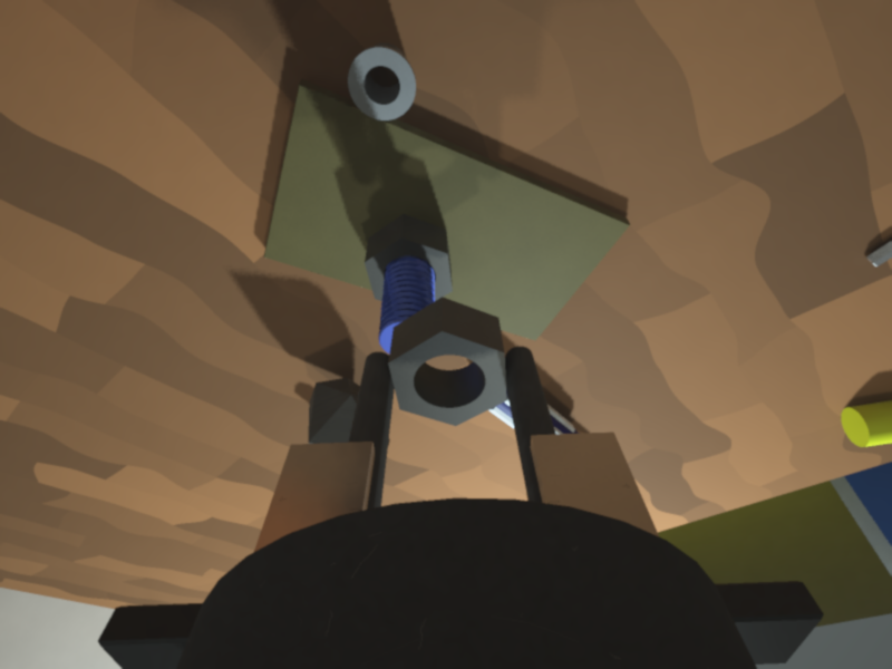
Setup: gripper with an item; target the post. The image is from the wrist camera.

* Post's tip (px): (406, 340)
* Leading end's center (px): (448, 345)
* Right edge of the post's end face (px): (433, 340)
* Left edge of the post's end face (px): (380, 340)
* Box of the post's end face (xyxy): [380, 321, 433, 358]
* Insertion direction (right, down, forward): [-0.02, -0.71, 0.70]
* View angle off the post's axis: 46.0°
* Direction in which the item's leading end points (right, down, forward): [0.00, -0.61, 0.79]
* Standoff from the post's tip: 10.5 mm
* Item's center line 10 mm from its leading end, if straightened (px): (449, 369)
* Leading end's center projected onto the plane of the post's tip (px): (448, 322)
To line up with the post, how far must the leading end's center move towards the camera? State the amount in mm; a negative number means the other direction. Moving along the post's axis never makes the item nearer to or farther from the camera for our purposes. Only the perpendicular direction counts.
-8.8
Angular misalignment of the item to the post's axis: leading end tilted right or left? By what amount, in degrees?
1.4° right
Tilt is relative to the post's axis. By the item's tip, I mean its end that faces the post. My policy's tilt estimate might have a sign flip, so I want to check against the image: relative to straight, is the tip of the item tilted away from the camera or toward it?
The tip is tilted away from the camera.
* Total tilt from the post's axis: 7.9°
